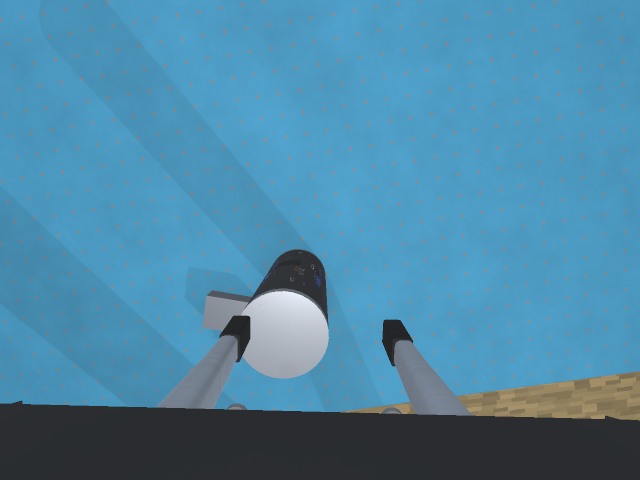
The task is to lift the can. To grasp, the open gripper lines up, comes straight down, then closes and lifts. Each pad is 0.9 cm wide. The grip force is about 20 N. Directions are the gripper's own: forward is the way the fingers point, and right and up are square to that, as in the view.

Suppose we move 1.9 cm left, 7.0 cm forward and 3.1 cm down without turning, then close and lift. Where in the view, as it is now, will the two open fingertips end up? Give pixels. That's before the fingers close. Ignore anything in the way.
[245, 328] and [334, 331]

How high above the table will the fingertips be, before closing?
9.8 cm

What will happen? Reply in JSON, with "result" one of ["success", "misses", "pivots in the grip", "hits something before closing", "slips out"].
{"result": "success"}

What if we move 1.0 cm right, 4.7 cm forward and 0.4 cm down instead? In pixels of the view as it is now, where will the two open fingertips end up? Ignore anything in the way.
[283, 301] and [384, 304]

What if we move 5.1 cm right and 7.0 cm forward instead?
[347, 287] and [438, 289]

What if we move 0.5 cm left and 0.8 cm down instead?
[239, 343] and [370, 346]

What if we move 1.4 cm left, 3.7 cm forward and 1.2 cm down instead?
[240, 319] and [345, 322]

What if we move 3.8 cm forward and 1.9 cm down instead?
[264, 332] and [368, 335]

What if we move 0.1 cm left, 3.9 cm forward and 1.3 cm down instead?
[262, 321] and [367, 323]

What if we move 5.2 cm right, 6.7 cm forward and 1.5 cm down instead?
[349, 310] and [440, 312]

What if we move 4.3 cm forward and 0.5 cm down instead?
[265, 305] and [368, 308]
